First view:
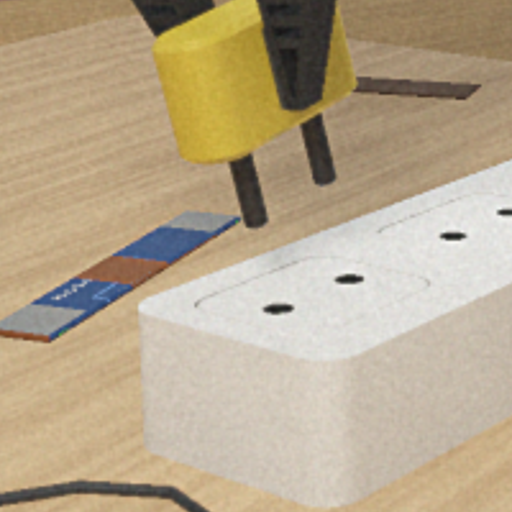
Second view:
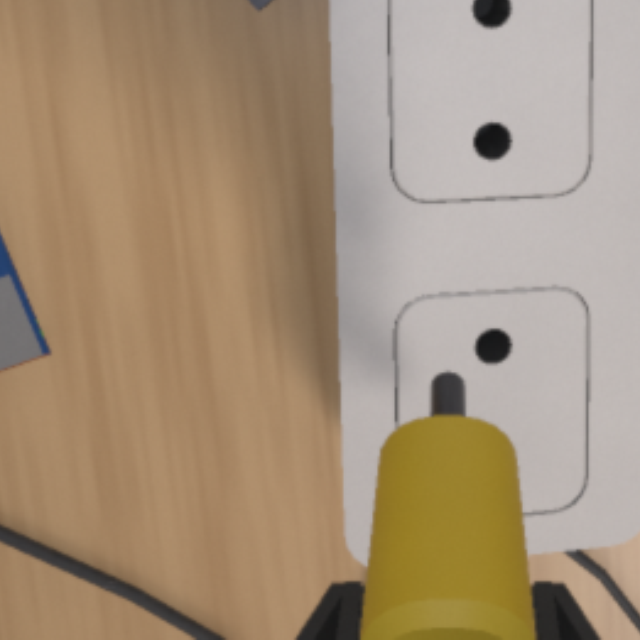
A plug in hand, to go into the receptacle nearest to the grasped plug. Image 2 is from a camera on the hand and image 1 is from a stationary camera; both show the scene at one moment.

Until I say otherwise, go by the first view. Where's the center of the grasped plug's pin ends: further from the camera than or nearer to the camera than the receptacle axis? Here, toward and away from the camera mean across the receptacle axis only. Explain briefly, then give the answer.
The first view: tip at [292, 203], receptacle at [314, 293]
The second view: tip at [448, 444], receptacle at [493, 406]
Let g be the gap along the axis, d the offset away from the first view's camera, and s the offset to the right in the first view
s ≈ -3.5 mm
In the first view it looks 16.2 mm out along the axis: 0.94 g + 0.33 d = 16.2
In the second view it looks 2.4 mm out along the axis: 0.55 g - 0.75 d - 0.37 s = 2.4
Solving: g = 14.1 mm, d = 8.9 mm
=> further
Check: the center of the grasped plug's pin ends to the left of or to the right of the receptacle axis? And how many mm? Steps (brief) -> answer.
Tip at [292, 203], receptacle at [314, 293]
Gap along the axis ≈ 14.1 mm
Pushed straight in, it lands at [294, 278]
Its miss has a component of 19.9 px to the left
Scale that way ≈ 5.62 px/mm
Offset = 19.9 / 5.62 = 3.5 mm
=> 3.5 mm left
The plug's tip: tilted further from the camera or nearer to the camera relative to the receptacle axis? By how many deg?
3° further
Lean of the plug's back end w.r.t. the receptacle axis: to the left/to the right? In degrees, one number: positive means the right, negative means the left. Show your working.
Tip at [292, 203]
30 mm back along its center line: [252, 46]
If it were straight, that would be at [288, 40]
The difference has a component of 35.6 px to the left
At about 5.73 px/mm, that's 35.6 / 5.73 = 6.2 mm
Its back end leans asin(6.2 / 30) = 12° that way, so its tip points to the right
=> -12
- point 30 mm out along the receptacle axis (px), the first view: [310, 129]
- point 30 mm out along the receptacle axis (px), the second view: [541, 561]
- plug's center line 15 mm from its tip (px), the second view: [448, 549]
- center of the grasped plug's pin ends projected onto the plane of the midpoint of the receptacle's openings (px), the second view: [436, 384]
